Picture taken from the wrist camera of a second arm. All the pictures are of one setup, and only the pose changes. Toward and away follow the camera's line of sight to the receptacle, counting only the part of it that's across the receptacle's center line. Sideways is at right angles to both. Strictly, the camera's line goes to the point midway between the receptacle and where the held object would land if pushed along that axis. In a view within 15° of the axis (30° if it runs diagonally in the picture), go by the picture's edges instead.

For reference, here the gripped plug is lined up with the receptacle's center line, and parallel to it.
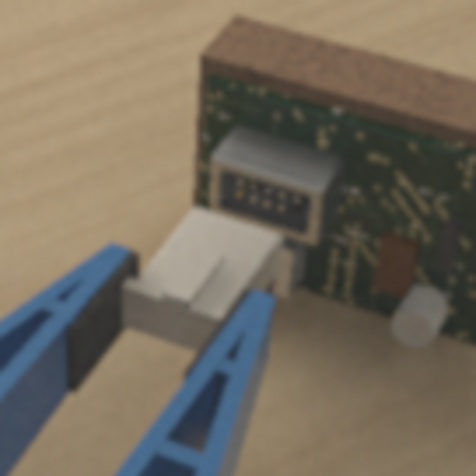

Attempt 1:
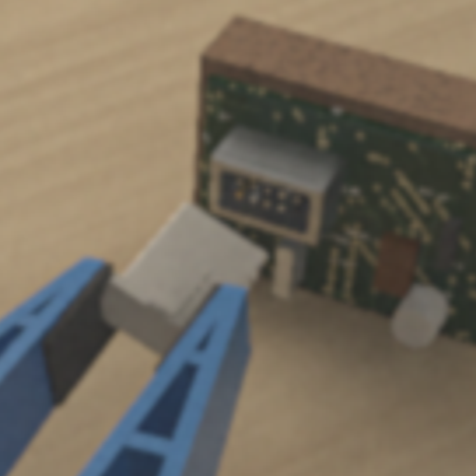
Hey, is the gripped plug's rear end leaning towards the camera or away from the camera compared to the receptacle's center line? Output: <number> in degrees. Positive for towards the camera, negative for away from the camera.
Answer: -2
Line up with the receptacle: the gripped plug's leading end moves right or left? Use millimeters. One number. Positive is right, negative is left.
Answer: 2
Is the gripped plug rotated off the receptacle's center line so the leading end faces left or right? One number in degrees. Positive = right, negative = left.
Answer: 1
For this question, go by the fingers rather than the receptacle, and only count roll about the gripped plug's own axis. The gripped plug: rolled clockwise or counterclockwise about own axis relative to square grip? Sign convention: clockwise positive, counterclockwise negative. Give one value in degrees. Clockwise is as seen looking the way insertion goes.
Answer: 27
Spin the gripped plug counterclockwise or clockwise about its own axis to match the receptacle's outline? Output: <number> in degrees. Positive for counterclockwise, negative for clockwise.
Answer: 19
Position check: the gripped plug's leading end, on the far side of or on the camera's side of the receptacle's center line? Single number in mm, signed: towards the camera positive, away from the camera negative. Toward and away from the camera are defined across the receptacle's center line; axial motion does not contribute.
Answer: 0
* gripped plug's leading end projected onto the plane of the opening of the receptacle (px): [255, 195]

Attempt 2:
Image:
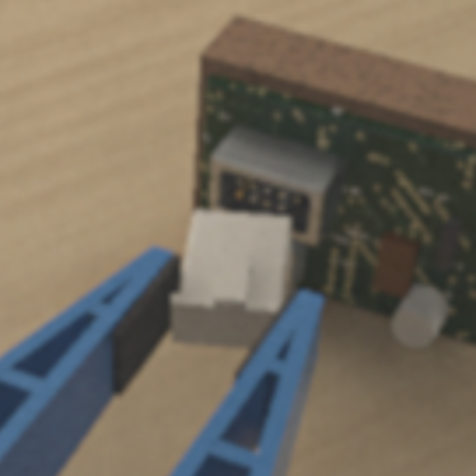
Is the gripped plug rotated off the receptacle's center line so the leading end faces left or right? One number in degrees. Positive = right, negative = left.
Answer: -17
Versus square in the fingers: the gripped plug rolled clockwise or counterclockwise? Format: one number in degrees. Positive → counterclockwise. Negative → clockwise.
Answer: 0
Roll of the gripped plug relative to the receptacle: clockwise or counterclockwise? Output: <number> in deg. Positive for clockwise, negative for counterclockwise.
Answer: -2
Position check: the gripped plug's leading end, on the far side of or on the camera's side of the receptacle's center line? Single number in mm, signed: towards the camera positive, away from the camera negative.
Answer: 0
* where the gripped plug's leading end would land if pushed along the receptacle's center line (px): [263, 202]

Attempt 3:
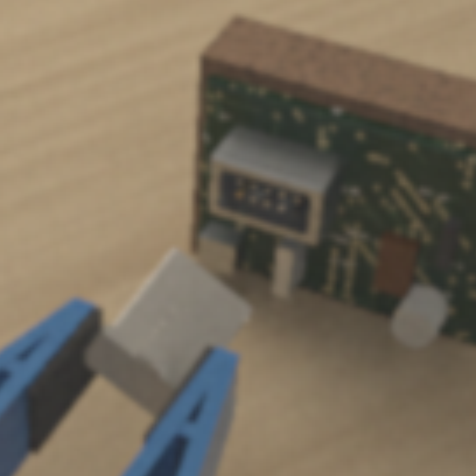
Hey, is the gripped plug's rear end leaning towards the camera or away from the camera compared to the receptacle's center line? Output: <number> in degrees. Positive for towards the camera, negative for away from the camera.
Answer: 0
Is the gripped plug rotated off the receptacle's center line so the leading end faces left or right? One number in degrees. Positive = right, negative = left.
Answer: 0
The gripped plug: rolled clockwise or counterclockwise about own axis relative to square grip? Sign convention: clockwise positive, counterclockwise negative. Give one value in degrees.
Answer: 27
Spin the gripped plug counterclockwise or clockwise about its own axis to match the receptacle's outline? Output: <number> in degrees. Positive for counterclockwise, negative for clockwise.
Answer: 27
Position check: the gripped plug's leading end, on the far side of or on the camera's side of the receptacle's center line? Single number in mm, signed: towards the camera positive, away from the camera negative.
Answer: -2
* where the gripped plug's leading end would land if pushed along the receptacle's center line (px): [263, 210]

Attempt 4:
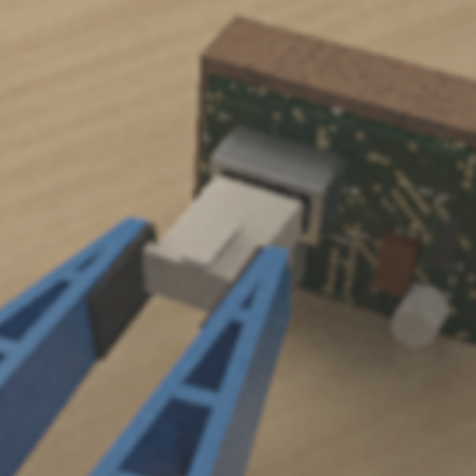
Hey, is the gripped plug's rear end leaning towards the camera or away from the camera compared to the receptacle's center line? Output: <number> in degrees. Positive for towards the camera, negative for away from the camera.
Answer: -1
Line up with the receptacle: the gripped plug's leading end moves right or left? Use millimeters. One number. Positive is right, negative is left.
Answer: 0
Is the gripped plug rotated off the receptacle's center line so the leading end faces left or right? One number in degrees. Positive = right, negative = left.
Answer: 2
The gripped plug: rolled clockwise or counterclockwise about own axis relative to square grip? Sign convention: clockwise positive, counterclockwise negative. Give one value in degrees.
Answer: 6
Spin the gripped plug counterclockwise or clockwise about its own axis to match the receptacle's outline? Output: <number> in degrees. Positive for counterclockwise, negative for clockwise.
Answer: -1
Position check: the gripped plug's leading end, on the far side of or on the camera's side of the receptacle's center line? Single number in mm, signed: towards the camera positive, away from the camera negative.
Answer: 0
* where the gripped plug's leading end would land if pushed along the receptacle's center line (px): [262, 201]

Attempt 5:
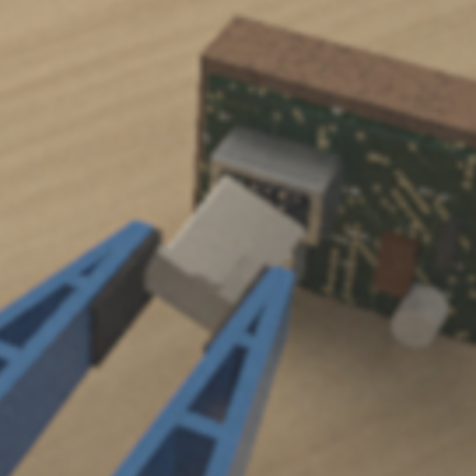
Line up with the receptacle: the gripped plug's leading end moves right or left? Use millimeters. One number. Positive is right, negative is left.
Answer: -1
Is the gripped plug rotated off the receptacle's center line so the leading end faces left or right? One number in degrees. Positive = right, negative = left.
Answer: 1
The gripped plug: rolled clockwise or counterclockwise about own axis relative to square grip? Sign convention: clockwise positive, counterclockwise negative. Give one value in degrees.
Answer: 21
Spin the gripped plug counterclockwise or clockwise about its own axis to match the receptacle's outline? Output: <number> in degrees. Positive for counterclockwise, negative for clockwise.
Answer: 21
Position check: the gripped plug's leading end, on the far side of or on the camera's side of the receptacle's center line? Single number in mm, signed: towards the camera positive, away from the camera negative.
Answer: 2
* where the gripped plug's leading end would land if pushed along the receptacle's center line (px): [271, 197]

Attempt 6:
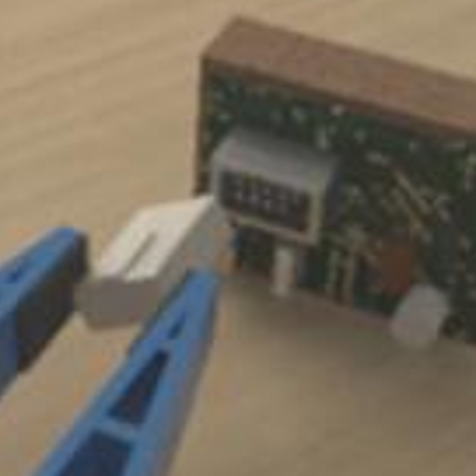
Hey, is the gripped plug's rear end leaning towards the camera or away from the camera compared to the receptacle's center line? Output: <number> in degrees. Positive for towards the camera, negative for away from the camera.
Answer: 0
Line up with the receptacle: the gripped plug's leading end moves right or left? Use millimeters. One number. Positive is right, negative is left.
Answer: 8
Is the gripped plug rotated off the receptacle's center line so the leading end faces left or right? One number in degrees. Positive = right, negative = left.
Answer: 0
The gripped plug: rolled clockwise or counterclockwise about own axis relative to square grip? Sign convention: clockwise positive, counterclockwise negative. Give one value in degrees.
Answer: -30
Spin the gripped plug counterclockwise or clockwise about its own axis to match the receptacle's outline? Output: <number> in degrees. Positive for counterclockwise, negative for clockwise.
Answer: -30
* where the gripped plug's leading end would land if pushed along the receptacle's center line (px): [214, 186]

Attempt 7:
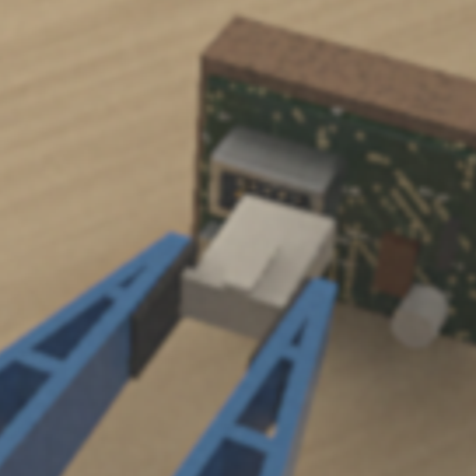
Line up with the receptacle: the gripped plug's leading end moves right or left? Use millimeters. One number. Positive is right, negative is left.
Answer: -5
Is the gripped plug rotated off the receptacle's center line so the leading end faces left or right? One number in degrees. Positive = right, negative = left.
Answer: -2
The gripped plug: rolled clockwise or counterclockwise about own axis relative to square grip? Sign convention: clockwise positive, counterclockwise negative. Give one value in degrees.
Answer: 0
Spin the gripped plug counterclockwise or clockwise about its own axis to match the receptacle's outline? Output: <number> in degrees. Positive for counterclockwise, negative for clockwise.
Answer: 0
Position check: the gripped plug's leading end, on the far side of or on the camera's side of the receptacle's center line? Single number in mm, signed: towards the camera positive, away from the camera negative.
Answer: 3
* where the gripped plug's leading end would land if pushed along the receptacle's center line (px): [299, 210]
